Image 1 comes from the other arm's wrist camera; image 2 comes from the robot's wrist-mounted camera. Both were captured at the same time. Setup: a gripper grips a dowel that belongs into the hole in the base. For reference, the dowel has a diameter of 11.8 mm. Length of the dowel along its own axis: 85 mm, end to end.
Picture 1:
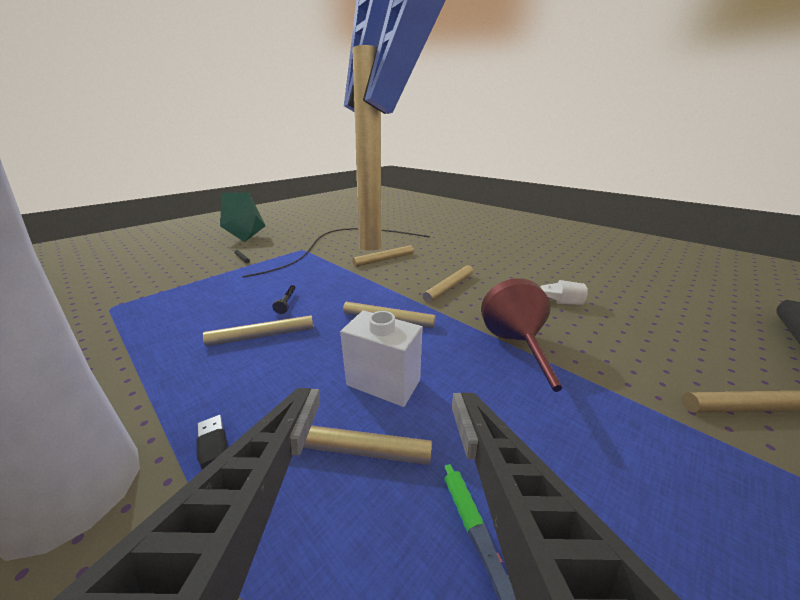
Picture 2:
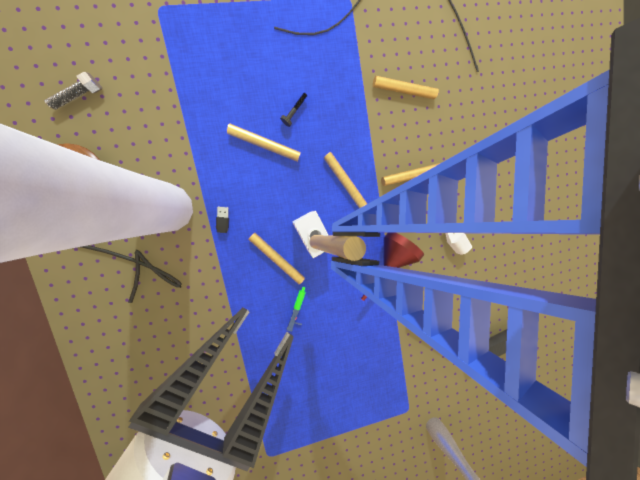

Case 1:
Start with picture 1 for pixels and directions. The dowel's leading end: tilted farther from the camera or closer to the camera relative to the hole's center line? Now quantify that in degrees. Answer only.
Closer, 6°
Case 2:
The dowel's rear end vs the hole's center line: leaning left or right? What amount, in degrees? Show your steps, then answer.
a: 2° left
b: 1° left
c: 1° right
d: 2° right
Leading end at [370, 247]
50 mm back along its center line: [368, 141]
If it were straight, that would be at [365, 142]
The difference has a component of 3.2 px right
At about 2.2 px/mm, that's 3.2 / 2.2 = 1.5 mm
Its rear end leans asin(1.5 / 50) = 2° that way, so its leading end points left
=> d
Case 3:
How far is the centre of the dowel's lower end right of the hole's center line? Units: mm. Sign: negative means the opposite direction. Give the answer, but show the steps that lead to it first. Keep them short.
Leading end at [370, 247], hole at [382, 317]
Gap along the axis ≈ 47.1 mm
Pushed straight in, it lands at [373, 321]
Its miss has a component of 8.5 px left
Scale that way ≈ 1.65 px/mm
Offset = 8.5 / 1.65 = 5.2 mm
=> -5.2
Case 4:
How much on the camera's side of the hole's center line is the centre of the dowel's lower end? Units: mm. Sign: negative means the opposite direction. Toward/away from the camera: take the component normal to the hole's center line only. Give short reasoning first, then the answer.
Leading end at [370, 247], hole at [382, 317]
Gap along the axis ≈ 47.1 mm
Pushed straight in, it lands at [373, 321]
Its miss has a component of 3.7 px closer to the camera
Scale that way ≈ 0.91 px/mm
Offset = 3.7 / 0.91 = 4.1 mm
=> 4.1
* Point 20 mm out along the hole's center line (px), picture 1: [381, 288]
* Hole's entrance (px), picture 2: [315, 236]
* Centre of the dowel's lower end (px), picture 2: [316, 241]
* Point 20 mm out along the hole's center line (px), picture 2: [318, 237]
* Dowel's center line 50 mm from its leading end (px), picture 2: [333, 244]
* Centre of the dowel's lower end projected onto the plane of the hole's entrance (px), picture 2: [309, 236]
